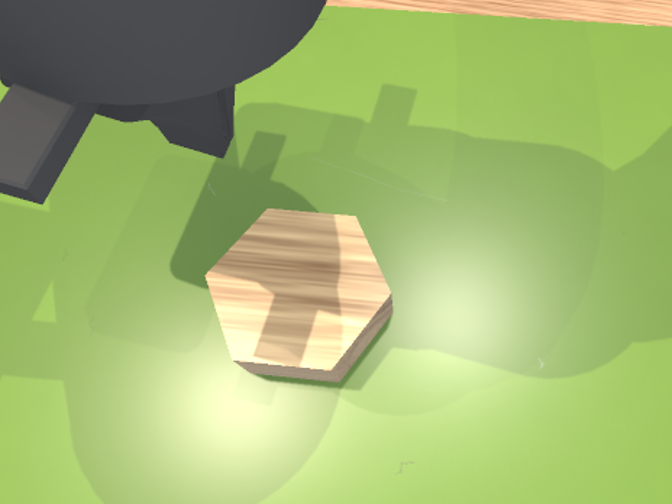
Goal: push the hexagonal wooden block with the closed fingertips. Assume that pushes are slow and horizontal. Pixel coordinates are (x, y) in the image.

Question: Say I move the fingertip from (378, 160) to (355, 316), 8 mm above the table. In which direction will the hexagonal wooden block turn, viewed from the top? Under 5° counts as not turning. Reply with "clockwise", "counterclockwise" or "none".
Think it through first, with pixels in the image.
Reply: In the image, it goes mostly down.
The center of mass is at (303, 294).
The push's line passes right of the center of mass.
Pushing down, right of the center of mass, turns it clockwise.
Answer: clockwise
